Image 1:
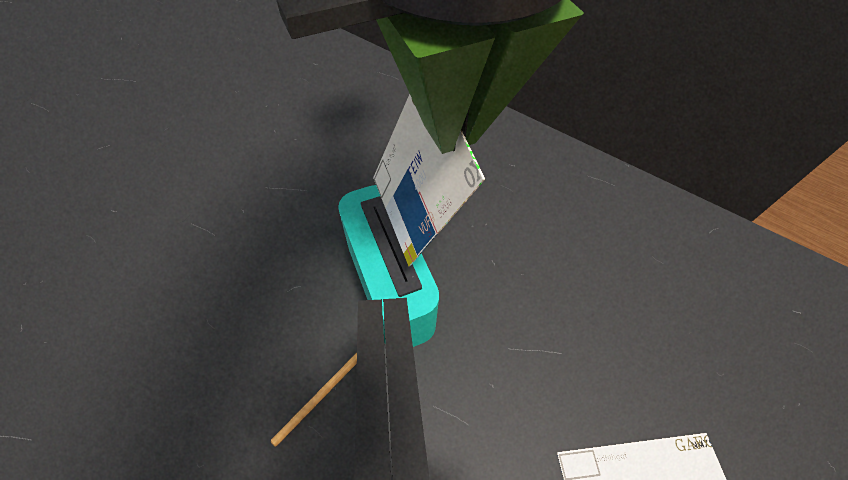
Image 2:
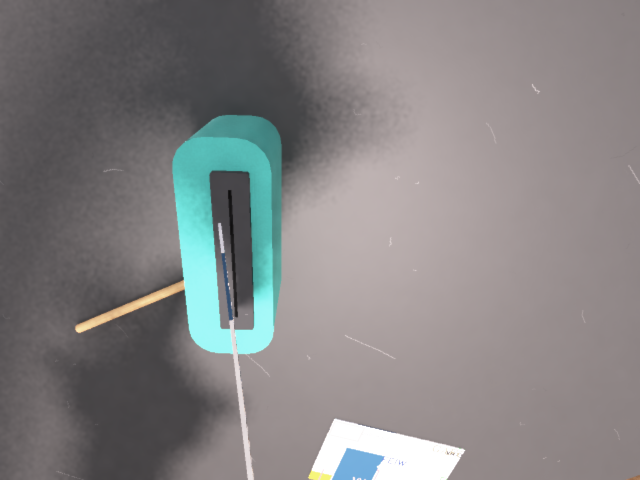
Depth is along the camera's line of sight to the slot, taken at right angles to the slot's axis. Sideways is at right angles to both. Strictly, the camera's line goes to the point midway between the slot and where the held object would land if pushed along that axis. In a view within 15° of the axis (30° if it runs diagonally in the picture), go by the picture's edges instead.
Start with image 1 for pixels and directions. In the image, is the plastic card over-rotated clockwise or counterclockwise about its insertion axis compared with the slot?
counterclockwise
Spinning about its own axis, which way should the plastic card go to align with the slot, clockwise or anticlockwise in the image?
It should go clockwise.
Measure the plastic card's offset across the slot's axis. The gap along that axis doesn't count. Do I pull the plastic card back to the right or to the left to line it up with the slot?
left
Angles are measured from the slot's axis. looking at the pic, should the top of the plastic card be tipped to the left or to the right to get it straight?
left
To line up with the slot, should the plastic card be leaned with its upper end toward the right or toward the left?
Its upper end should be leaned toward the left.
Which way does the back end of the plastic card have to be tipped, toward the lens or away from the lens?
Away from the lens
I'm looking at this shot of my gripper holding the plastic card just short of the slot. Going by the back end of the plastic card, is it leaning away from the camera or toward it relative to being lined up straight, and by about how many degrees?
Toward the camera, 8.9°
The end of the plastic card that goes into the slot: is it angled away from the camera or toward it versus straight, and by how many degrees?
Away from the camera, 8.9°
